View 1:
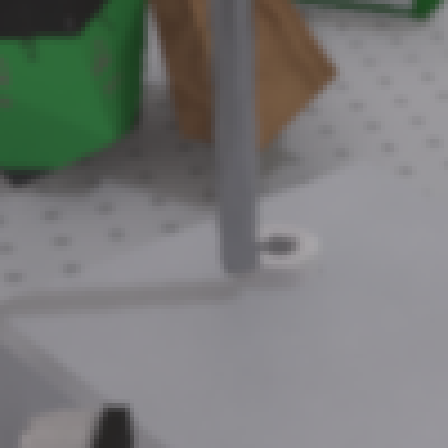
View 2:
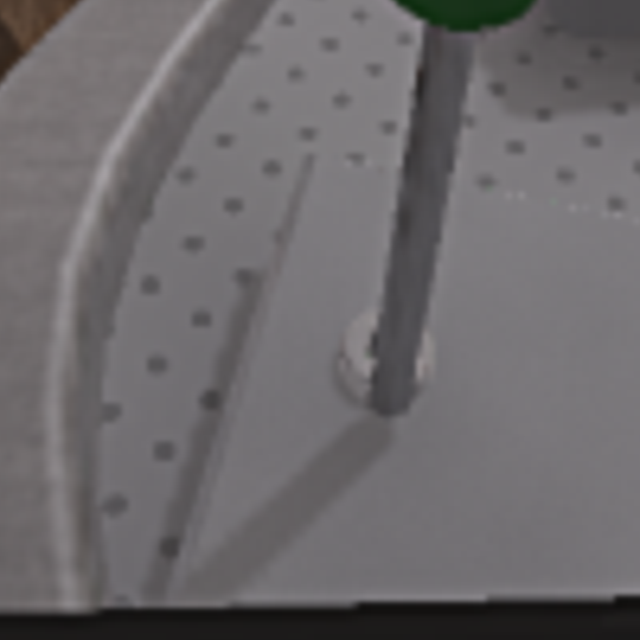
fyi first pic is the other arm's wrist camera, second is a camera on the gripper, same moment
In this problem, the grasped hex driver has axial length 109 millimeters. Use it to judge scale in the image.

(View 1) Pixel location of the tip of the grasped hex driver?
[239, 265]
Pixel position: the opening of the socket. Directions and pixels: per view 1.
[278, 244]
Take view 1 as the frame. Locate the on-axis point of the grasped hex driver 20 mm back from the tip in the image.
[234, 117]
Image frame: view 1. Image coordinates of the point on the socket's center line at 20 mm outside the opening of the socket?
[279, 98]
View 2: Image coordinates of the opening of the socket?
[390, 345]
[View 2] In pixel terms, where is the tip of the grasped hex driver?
[388, 401]
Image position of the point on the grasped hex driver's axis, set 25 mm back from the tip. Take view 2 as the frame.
[414, 248]
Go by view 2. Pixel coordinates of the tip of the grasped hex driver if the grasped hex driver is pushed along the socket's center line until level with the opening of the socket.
[388, 402]
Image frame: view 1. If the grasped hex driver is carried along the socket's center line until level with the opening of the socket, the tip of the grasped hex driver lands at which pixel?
[239, 266]
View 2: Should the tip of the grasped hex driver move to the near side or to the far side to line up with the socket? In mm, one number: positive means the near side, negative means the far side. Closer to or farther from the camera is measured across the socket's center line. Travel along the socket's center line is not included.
-7.3
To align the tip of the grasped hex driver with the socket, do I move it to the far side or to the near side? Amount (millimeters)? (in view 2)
7.3 mm to the far side
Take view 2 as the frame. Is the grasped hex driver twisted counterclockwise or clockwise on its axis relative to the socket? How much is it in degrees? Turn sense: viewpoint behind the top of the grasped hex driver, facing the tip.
Can't tell exactly from this view: somewhere between 12° clockwise and 22° counterclockwise. A closer look or another angle would help.
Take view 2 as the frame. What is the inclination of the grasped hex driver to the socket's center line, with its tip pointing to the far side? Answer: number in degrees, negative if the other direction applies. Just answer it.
1
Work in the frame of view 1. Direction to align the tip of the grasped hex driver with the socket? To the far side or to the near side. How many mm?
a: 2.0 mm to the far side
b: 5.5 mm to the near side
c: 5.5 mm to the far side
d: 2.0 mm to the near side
c
